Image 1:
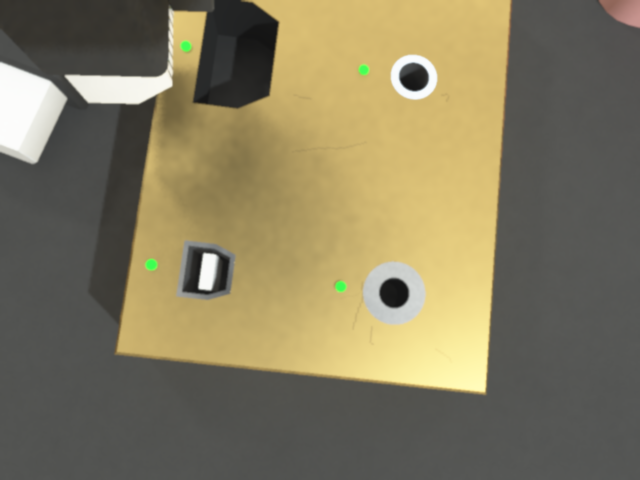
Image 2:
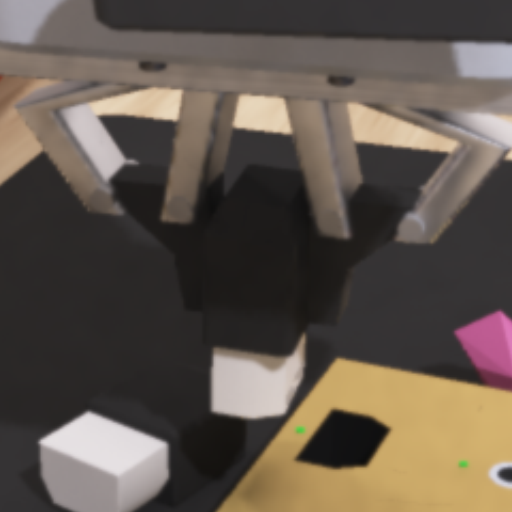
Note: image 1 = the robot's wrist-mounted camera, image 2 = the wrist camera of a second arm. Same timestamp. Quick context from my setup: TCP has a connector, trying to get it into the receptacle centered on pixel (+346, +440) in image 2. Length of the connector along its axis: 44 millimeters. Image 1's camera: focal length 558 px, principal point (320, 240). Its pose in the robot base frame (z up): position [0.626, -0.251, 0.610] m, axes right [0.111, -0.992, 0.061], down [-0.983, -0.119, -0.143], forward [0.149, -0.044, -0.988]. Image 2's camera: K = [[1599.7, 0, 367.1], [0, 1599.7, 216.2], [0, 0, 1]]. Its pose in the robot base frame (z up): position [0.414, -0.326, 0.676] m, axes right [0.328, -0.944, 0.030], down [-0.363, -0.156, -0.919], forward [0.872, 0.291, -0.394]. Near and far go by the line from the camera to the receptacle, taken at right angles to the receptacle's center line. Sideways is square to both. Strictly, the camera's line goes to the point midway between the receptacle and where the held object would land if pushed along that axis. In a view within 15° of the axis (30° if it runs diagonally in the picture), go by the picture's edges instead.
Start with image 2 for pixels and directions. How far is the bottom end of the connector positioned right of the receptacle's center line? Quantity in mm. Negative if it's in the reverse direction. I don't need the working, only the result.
-17.2
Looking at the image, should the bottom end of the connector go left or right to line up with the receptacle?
Right
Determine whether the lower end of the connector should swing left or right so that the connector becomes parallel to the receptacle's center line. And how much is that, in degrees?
Right, 1°
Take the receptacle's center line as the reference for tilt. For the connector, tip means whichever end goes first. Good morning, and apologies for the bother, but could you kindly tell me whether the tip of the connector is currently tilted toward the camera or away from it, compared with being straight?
Away
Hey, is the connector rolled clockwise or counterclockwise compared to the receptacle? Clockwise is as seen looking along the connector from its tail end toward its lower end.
Counterclockwise
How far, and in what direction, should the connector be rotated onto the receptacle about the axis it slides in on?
7 degrees clockwise
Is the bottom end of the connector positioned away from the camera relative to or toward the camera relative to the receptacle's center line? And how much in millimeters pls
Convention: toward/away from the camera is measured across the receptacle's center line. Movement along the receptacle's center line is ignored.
0.0 mm
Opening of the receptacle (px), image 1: (237, 53)
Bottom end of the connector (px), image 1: (132, 42)
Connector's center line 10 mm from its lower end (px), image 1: (116, 12)
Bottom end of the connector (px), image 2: (260, 389)
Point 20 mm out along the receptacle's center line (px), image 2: (349, 352)
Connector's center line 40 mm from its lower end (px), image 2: (266, 206)
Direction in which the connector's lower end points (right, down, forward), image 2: [-0.06, 0.90, 0.43]
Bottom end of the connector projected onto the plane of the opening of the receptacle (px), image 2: (260, 439)
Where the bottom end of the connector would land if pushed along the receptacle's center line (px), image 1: (148, 72)
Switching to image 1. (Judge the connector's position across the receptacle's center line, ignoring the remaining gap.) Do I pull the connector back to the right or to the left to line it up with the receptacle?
right
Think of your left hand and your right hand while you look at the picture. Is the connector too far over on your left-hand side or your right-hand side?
It's too far over on the left-hand side.
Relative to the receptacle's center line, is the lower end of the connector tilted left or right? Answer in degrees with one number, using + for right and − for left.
-1
